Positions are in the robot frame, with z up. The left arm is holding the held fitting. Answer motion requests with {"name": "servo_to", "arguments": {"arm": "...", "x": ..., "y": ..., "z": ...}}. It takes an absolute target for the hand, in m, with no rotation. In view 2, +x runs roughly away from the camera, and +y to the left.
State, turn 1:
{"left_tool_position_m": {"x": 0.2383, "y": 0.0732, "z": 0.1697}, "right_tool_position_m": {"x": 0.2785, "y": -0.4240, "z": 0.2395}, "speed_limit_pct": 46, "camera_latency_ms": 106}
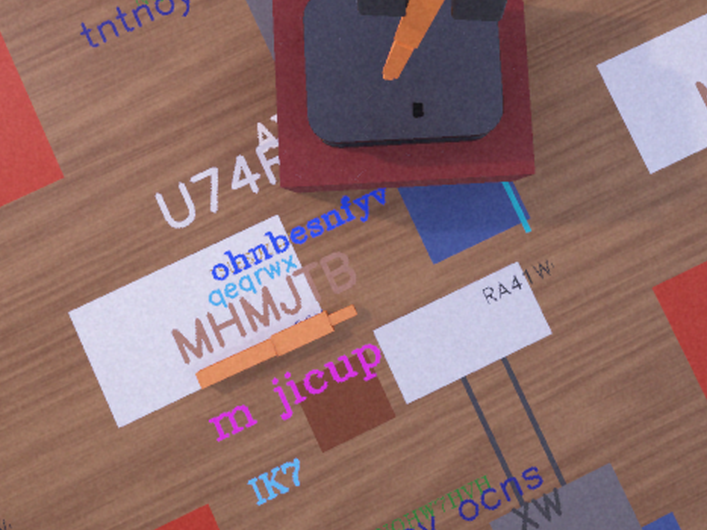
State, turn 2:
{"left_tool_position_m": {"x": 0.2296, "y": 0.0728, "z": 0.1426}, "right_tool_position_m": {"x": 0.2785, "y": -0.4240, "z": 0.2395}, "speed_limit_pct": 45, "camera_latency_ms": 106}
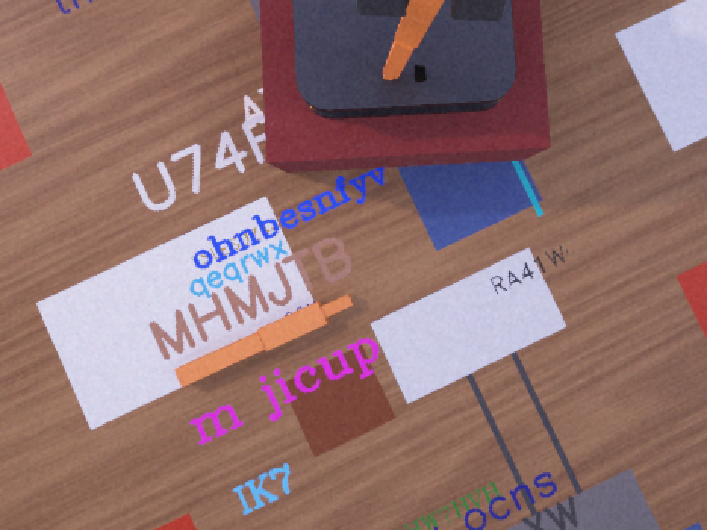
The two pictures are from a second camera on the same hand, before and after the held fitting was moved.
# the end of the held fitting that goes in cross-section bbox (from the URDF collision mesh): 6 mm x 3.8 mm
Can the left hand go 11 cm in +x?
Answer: {"name": "servo_to", "arguments": {"arm": "left", "x": 0.3396, "y": 0.0728, "z": 0.1426}}
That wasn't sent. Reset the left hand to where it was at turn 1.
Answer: {"name": "servo_to", "arguments": {"arm": "left", "x": 0.2383, "y": 0.0732, "z": 0.1697}}
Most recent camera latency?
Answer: 106 ms
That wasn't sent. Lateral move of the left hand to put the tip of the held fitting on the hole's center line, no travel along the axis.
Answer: {"name": "servo_to", "arguments": {"arm": "left", "x": 0.2297, "y": 0.0607, "z": 0.1426}}
